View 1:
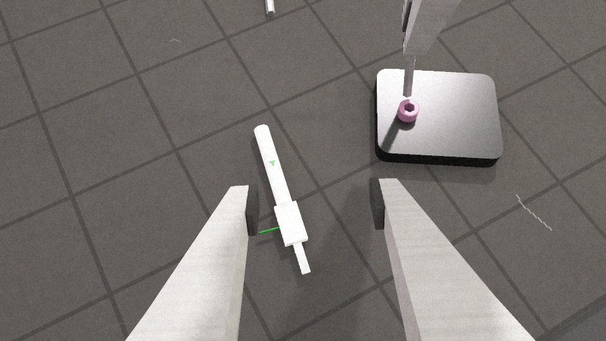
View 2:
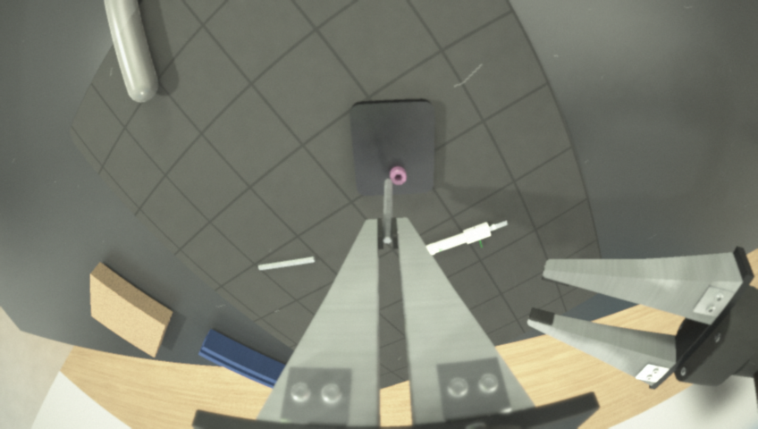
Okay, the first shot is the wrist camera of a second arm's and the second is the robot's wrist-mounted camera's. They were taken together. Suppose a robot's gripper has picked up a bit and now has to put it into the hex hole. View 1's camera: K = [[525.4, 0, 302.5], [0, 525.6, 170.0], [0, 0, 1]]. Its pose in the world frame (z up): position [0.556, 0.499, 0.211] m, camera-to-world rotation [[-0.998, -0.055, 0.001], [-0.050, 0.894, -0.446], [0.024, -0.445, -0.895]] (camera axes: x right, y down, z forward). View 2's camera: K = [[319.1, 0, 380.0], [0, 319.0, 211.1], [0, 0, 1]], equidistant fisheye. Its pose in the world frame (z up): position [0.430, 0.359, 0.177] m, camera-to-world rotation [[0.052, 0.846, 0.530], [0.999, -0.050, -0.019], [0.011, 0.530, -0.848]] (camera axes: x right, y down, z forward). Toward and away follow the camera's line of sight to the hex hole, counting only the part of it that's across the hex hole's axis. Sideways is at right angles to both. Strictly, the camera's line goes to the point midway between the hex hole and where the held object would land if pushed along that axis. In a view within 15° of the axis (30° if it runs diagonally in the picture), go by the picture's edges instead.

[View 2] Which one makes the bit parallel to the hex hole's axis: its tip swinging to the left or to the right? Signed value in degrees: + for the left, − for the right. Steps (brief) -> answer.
Tip at (388,181)
30 mm back along its center line: (387,216)
If it were straight, that would be at (390,209)
The difference has a component of 3.6 px to the left
At about 2.06 px/mm, that's 3.6 / 2.06 = 1.7 mm
Its tail end leans asin(1.7 / 30) = 3° that way, so its tip points to the right
So: +3

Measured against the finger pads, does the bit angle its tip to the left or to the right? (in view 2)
right

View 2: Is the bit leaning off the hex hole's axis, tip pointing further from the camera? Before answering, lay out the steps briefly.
If it were straight, the bit would be seen about 27° from end-on
It's seen about 35° from end-on
Its tail end leans 35 - 27 = 8° further from the camera, so its tip points nearer to the camera
So: no

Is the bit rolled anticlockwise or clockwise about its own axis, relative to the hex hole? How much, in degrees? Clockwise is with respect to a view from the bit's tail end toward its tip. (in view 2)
Unclear from this view: probably between 24° clockwise and 5° anticlockwise. I'd look again from closer, or from another side.

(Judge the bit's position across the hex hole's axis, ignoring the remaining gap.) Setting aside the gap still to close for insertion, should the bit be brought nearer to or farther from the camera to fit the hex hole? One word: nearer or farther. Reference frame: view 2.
nearer

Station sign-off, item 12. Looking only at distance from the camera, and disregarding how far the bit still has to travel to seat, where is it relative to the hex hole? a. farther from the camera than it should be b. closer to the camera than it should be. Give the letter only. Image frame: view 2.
a

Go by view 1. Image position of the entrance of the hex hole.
(409,107)

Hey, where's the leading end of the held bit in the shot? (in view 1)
(407,94)

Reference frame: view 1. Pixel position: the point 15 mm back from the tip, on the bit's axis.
(409,72)

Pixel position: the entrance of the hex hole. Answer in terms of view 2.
(398,177)

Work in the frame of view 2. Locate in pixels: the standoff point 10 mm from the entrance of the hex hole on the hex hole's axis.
(399,185)

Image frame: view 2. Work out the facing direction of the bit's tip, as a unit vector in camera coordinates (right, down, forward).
[0.03, -0.65, 0.76]

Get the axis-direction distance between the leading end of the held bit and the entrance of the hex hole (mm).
1.8

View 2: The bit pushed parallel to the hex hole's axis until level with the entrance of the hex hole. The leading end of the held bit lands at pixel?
(388,180)

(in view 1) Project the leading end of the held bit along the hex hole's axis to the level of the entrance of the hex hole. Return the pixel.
(406,96)
